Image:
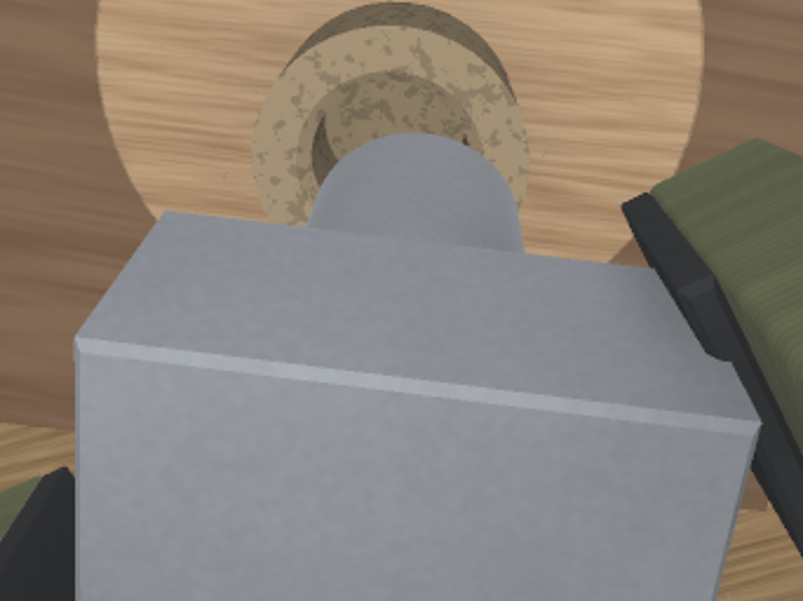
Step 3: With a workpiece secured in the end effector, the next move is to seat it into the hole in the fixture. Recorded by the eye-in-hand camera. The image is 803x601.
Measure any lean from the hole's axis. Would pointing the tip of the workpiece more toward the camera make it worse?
Yes
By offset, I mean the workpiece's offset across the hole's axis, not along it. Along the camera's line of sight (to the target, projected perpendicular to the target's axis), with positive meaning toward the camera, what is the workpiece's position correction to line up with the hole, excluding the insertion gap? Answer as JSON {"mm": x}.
{"mm": -3.2}
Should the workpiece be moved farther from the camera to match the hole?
Yes
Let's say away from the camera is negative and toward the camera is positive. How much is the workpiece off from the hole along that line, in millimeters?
+3.2 mm
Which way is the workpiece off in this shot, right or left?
It's off to the right.
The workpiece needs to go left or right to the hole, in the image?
Left
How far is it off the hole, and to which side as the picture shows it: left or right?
4.0 mm to the right
